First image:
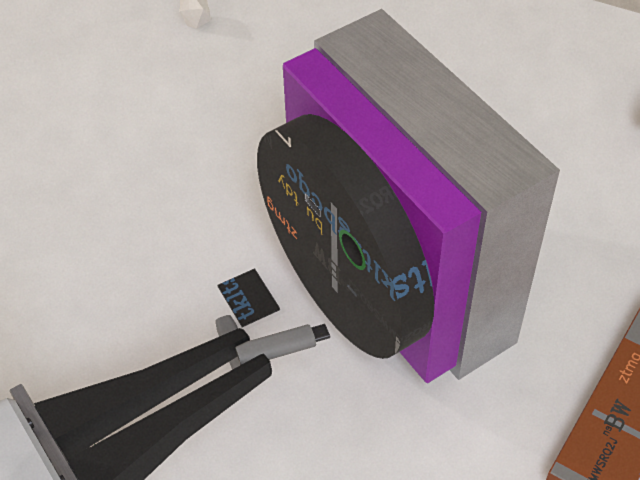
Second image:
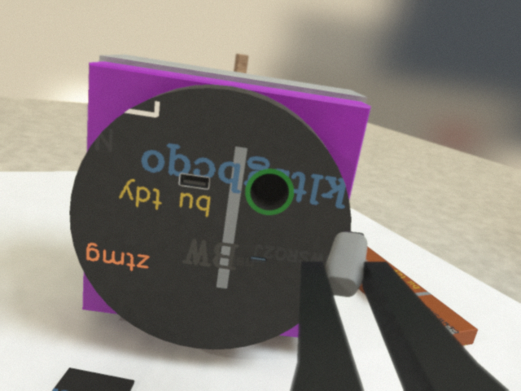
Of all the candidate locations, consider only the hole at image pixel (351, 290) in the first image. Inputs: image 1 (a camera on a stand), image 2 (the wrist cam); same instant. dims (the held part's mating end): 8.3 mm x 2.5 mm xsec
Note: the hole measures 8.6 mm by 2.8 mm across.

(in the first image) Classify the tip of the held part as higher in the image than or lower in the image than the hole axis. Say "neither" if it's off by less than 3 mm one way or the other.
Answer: Lower
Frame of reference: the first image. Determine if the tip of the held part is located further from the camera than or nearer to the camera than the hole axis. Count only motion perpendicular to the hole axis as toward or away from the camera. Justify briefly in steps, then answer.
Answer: The first image: tip at [327, 330], hole at [351, 290]
The second image: tip at [352, 234], hole at [258, 259]
Let g be the gap along the axis, d the offset away from the first image's camera, and s the offset downward in the first image
s ≈ 10.7 mm
In the first image it looks 18.1 mm out along the axis: 0.94 g + 0.33 d = 18.1
In the second image it looks 34.4 mm across the axis (right is positive): -0.6 d + 0.8 s = 34.4
Solving: g = 34.4 mm, d = -43.1 mm
=> Nearer
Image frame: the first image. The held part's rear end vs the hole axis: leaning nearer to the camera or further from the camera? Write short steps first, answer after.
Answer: If it were straight, the held part would be seen about 73° from end-on
It's seen about 81° from end-on
Its rear end leans 81 - 73 = 8° further from the camera, so its tip points nearer to the camera
=> Further
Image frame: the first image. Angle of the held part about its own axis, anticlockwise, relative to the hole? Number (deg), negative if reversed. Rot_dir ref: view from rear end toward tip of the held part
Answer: 9
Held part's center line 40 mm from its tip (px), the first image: [240, 355]
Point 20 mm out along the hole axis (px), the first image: [318, 309]
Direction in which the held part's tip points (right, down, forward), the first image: [0.95, -0.26, 0.17]
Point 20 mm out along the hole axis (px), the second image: [258, 281]
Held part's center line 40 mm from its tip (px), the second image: [340, 285]
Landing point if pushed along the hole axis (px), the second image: [337, 203]
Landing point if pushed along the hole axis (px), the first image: [390, 293]
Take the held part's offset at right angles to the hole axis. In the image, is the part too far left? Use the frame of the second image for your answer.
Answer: No
